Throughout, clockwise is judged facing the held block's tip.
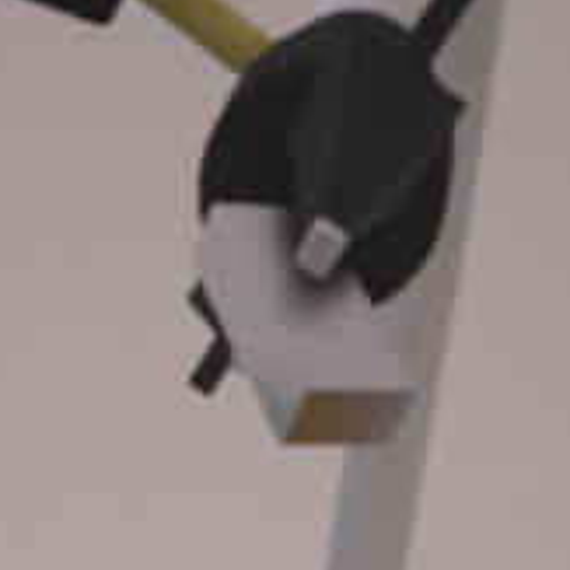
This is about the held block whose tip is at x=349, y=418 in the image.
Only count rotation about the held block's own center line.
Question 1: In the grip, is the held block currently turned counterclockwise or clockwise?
Counterclockwise
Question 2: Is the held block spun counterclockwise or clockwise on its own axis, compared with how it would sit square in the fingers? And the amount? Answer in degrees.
Counterclockwise, 13°
